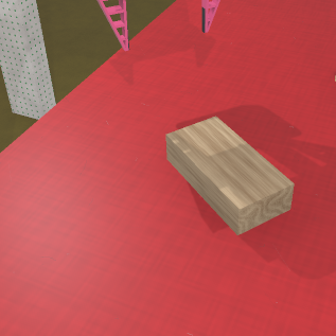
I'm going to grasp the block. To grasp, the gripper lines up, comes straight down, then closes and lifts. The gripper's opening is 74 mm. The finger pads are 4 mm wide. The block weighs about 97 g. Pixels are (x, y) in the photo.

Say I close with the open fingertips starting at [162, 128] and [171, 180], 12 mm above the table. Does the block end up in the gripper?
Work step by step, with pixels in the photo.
Way in: clear.
The fingers overlap it by 16 mm from their tips.
They meet a corner or a slope.
That's too steep for friction to hold.
Answer: No.
